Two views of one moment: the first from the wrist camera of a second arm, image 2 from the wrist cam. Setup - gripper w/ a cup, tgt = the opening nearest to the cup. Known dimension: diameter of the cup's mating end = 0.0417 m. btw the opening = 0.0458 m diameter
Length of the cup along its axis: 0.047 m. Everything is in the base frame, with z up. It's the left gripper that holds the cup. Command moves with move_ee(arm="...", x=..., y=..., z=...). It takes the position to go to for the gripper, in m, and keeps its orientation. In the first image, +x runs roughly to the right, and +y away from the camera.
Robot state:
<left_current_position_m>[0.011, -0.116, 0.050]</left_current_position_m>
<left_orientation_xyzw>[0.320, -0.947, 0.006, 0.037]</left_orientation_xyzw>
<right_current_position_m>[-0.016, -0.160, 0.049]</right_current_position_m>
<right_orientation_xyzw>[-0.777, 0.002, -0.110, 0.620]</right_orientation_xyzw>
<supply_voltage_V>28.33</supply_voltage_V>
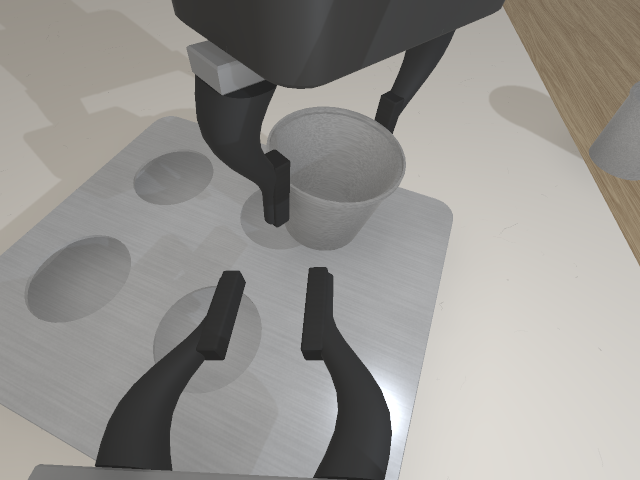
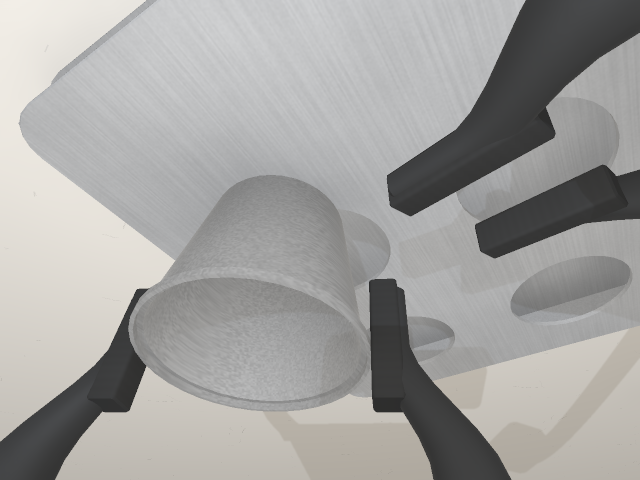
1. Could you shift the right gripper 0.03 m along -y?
move_ee(arm="right", x=-0.016, y=-0.190, z=0.049)
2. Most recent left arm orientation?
[0.320, -0.947, 0.006, 0.037]
